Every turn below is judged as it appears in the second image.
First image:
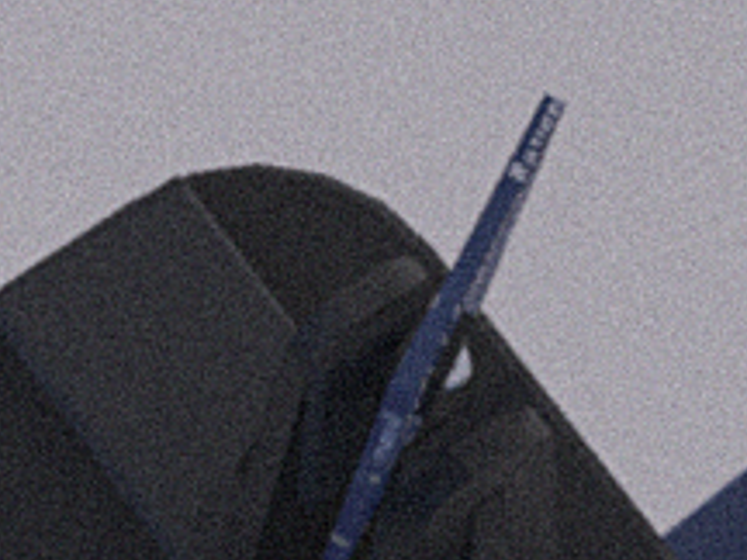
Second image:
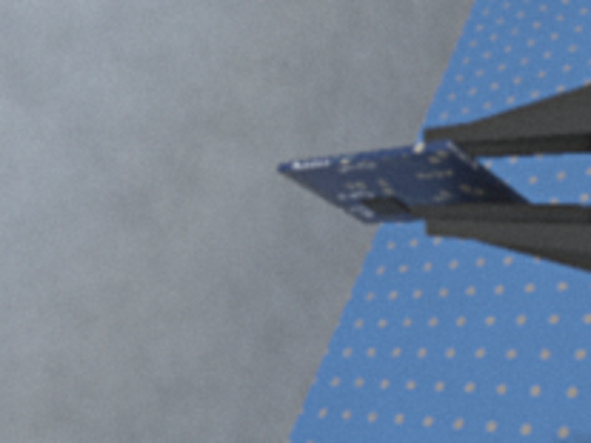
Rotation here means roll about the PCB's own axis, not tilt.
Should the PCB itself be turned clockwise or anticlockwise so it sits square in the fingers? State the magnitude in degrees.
Anticlockwise, 27°
